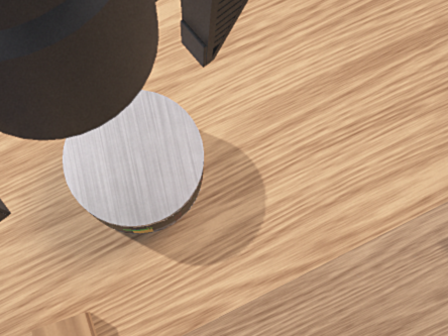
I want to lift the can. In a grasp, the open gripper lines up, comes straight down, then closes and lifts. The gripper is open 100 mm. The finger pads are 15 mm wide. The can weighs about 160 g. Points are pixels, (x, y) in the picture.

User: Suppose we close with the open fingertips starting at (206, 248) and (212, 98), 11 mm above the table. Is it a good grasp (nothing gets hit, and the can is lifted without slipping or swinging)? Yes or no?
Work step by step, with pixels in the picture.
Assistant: Way in: clear.
The fingers overlap it by 24 mm from their tips.
They only catch its edge, so the first finger pushes it aside.
Answer: No
